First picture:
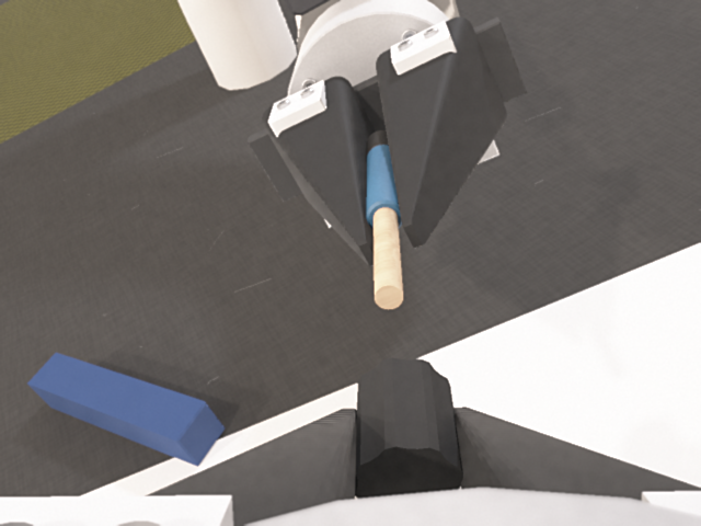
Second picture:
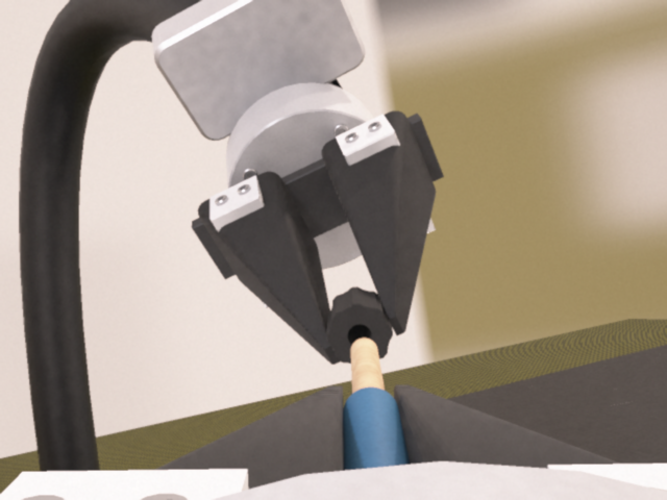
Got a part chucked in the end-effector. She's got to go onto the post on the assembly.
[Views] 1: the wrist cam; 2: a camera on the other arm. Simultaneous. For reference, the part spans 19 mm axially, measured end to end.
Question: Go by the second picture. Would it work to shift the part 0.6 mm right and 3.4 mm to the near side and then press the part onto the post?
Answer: Yes. It's already straight, so go ahead.
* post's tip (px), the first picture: (388, 297)
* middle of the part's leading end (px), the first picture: (403, 393)
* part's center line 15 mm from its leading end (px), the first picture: (407, 462)
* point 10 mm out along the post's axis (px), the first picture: (390, 329)
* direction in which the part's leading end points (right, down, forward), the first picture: [0.02, -0.52, 0.85]
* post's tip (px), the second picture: (364, 351)
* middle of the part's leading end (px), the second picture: (359, 336)
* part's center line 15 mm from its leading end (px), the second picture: (358, 320)
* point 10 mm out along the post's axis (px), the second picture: (362, 337)
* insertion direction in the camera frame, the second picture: [-0.01, 0.15, -0.99]
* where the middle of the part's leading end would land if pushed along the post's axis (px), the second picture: (362, 367)
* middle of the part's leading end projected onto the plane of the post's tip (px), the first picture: (398, 310)
